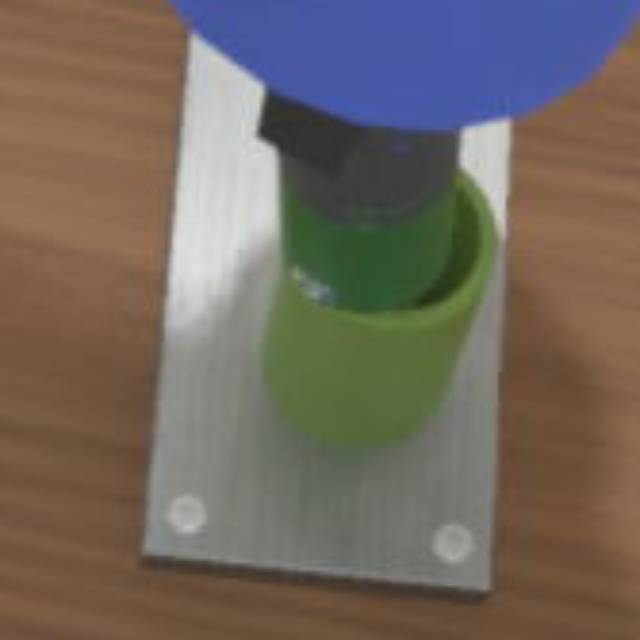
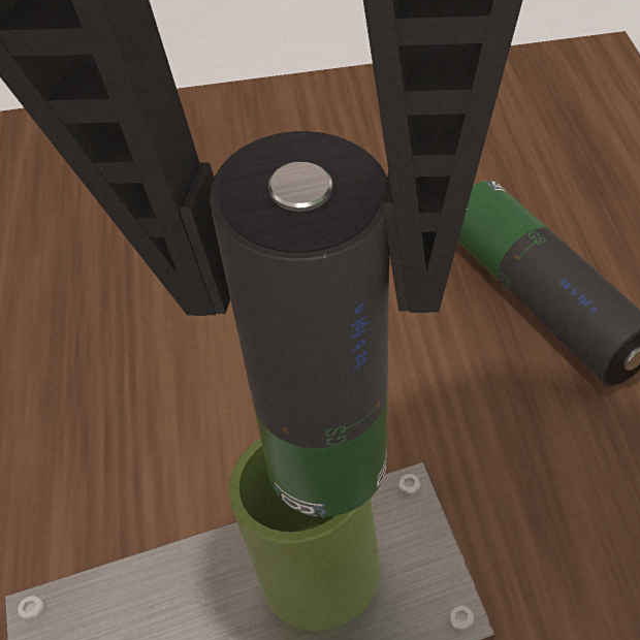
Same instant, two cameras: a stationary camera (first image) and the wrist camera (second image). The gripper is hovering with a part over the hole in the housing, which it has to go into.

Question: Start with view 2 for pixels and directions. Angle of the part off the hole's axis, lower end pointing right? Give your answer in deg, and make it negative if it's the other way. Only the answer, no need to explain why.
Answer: -2

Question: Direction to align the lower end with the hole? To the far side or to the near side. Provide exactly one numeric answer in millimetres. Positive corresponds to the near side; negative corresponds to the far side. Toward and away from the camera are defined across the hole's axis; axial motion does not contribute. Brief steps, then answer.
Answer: View 2: lower end at (327, 463), hole at (298, 479)
View 1: lower end at (364, 235), hole at (394, 232)
Let g be the gap along the axis, d the offset away from view 2's camera, and s the offset to the right in view 2
s ≈ 5.9 mm
In view 2 it looks 1.4 mm out along the axis: 0.54 g + 0.84 d - 0.03 s = 1.4
In view 1 it looks -3.3 mm across the axis (right is positive): 0.99 d + 0.14 s = -3.3
Solving: g = 9.4 mm, d = -4.2 mm
So: -4.2

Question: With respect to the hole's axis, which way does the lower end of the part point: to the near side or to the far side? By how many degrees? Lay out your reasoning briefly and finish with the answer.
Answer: Lower end at (327, 463)
50 mm back along its center line: (311, 293)
If it were straight, that would be at (288, 269)
The difference has a component of 26.8 px to the near side
At about 5.27 px/mm, that's 26.8 / 5.27 = 5.1 mm
Its top leans asin(5.1 / 50) = 6° that way, so its lower end points to the far side
So: 6 degrees to the far side

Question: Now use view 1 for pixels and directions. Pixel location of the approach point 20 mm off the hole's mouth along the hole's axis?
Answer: (416, 159)

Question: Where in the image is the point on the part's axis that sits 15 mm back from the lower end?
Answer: (366, 183)

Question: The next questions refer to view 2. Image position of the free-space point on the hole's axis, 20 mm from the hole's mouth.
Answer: (282, 418)

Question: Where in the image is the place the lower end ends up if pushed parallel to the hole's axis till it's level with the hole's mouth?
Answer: (333, 490)

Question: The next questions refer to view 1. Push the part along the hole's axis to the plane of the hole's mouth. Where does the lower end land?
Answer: (355, 268)

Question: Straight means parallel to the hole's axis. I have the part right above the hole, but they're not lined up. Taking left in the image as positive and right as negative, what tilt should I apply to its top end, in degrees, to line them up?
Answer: -5°

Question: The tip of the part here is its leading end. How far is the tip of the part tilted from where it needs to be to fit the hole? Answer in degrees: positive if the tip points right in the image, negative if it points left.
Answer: +5°

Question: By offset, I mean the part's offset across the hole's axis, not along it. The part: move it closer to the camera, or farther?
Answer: Farther
